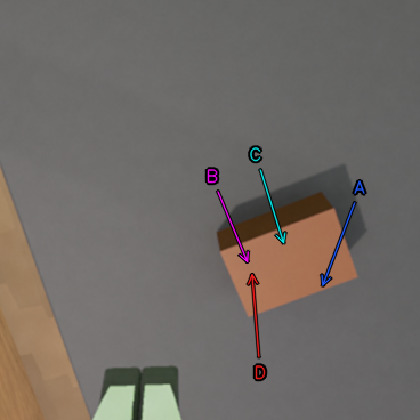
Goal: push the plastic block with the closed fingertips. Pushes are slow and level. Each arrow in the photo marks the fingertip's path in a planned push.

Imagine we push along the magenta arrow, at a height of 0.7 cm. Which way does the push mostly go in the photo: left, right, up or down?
down

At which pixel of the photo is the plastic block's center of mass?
(285, 253)

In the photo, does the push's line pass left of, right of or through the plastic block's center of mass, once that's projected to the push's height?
Left of it

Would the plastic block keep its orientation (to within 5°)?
No.
